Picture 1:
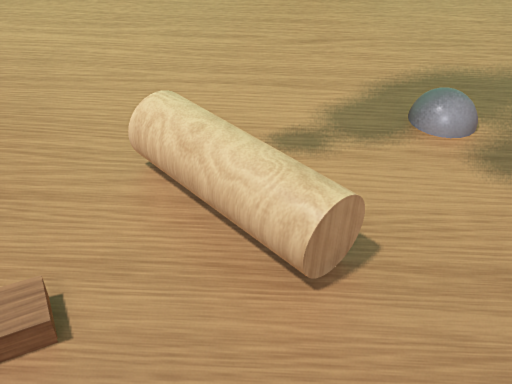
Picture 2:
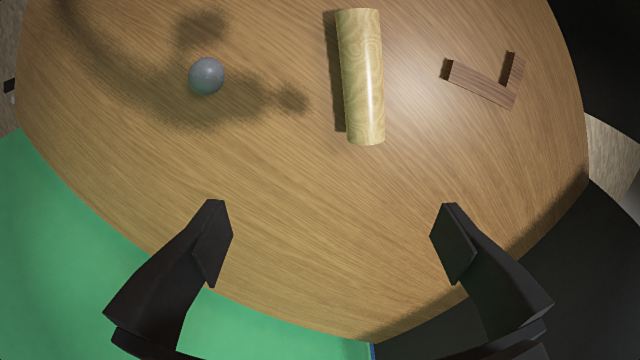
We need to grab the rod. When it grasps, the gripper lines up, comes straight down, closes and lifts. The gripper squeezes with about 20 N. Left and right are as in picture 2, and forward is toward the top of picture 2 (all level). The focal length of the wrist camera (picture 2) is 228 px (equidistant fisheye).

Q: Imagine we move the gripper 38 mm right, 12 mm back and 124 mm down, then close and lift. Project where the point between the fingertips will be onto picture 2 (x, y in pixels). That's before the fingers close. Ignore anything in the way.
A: [368, 141]

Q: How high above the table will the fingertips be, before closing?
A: 31 mm

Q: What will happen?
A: It slips out of the fingers as they lift.

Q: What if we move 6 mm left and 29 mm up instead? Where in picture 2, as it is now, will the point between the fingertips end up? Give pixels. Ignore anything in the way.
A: [320, 282]

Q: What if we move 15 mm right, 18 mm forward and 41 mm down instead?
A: [359, 144]
